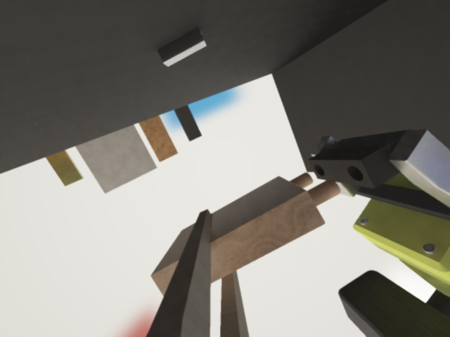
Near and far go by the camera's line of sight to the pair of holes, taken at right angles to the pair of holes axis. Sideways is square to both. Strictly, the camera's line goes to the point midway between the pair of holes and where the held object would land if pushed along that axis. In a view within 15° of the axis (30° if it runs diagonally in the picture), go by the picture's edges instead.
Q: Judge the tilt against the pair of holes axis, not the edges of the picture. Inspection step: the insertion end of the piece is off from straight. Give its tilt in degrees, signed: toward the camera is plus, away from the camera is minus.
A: 9°

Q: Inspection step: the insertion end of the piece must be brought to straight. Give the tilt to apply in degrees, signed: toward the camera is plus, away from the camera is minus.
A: -9°

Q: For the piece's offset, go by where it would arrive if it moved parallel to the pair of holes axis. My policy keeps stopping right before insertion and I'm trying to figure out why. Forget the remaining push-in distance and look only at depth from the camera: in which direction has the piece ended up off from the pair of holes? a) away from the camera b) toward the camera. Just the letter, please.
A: b

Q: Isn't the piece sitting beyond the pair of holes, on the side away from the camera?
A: No

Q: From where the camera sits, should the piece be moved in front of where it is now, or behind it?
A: behind
